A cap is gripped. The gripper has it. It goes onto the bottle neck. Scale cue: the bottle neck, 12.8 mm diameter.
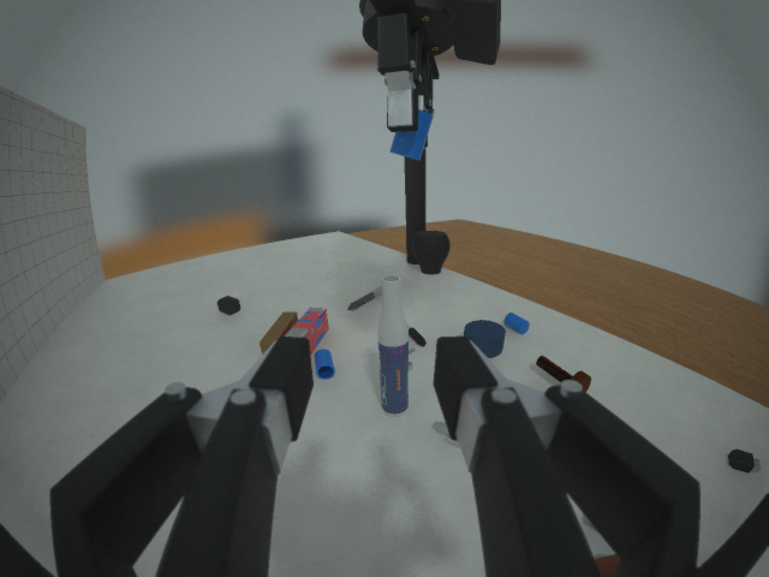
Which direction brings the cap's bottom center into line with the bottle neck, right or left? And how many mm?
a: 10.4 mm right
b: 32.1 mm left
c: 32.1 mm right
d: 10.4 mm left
d
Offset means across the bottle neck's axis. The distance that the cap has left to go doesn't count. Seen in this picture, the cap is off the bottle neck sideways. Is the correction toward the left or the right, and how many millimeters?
Toward the left, 10.4 mm
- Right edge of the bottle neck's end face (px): [401, 278]
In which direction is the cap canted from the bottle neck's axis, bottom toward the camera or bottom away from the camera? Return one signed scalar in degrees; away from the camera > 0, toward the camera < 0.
3.4
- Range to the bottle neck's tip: 20.6 cm
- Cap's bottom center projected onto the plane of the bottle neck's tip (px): [407, 282]
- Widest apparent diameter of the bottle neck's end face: 19 px
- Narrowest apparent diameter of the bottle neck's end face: 6 px
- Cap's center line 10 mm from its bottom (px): [409, 140]
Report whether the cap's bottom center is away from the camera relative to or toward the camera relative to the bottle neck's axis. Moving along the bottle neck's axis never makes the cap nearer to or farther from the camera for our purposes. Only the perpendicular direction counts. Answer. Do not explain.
Toward
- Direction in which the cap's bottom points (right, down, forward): [-0.27, 0.87, 0.41]
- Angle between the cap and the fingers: 22.0°
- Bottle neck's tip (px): [391, 278]
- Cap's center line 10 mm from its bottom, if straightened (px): [404, 139]
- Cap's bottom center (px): [404, 156]
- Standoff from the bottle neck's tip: 79.3 mm
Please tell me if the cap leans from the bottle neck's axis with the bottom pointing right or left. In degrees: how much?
18.0° left
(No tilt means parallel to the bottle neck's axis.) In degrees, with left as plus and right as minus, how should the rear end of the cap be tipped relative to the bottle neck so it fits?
+18.0°
